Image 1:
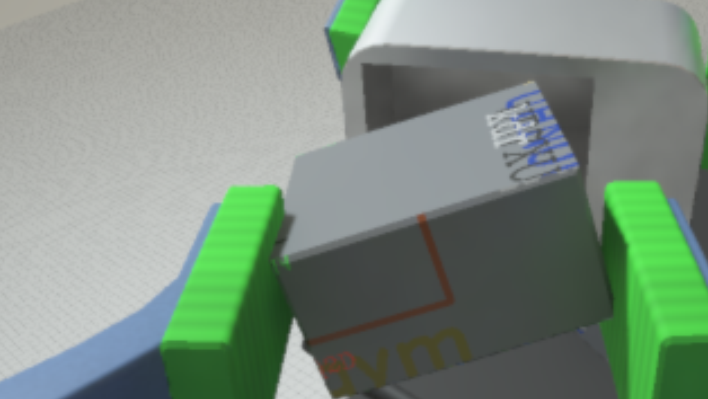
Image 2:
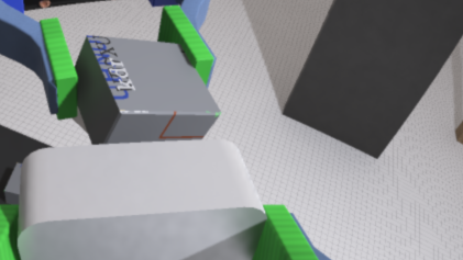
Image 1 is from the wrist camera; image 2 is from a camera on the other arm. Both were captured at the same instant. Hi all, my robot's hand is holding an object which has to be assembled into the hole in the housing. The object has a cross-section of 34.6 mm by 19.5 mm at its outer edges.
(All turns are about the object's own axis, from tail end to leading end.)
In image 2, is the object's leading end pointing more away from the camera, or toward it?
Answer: Toward
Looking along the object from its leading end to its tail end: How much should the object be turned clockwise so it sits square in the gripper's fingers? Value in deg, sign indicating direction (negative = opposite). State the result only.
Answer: -17
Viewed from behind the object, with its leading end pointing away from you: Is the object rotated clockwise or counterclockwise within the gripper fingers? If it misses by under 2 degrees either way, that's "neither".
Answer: Counterclockwise
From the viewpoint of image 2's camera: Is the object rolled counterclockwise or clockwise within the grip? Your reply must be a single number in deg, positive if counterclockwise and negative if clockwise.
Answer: -17
